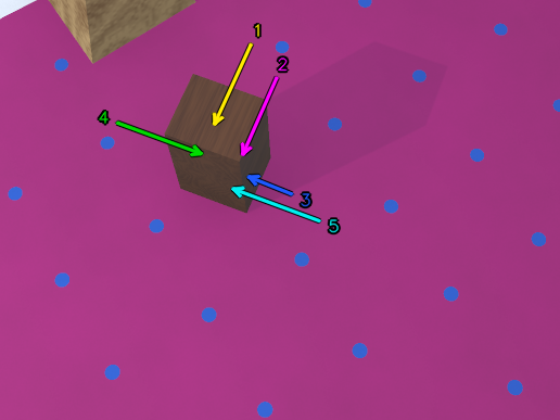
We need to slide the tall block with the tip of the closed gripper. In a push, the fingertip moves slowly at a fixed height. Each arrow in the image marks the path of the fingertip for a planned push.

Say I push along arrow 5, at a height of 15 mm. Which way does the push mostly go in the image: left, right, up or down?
left

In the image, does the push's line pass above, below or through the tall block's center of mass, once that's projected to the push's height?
Below it

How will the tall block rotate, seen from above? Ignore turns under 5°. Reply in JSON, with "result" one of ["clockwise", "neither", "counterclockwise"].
{"result": "clockwise"}
